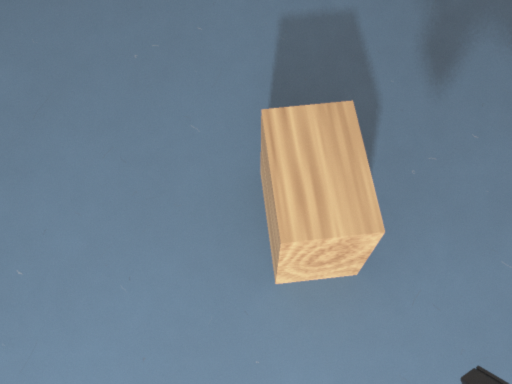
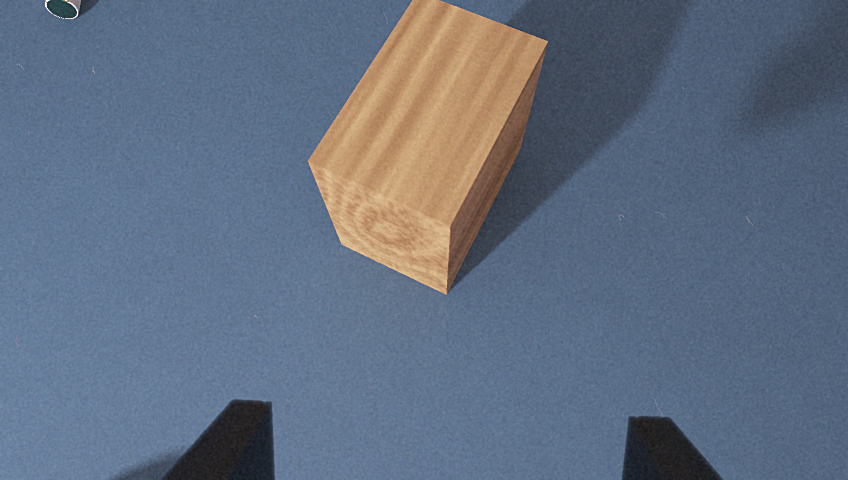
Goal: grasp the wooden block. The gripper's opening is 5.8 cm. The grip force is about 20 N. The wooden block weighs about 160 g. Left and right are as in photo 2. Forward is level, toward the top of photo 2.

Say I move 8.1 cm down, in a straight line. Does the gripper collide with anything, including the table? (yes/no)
no

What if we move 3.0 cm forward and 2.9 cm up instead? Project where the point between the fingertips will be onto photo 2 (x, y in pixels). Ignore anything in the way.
(447, 223)

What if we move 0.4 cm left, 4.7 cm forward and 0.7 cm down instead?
(425, 218)
